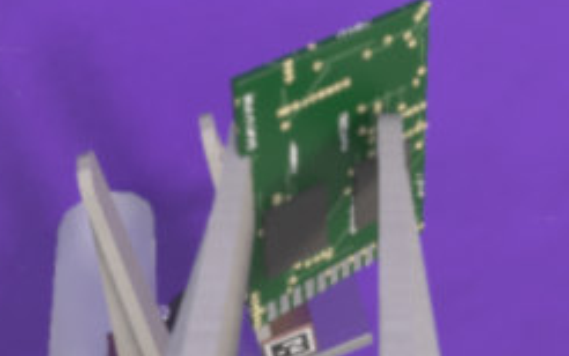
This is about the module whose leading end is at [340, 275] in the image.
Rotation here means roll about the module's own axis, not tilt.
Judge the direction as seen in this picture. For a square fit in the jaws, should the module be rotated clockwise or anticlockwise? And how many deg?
32° clockwise

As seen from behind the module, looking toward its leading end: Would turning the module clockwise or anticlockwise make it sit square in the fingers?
Clockwise

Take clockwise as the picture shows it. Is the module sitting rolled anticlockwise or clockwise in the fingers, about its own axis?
Anticlockwise
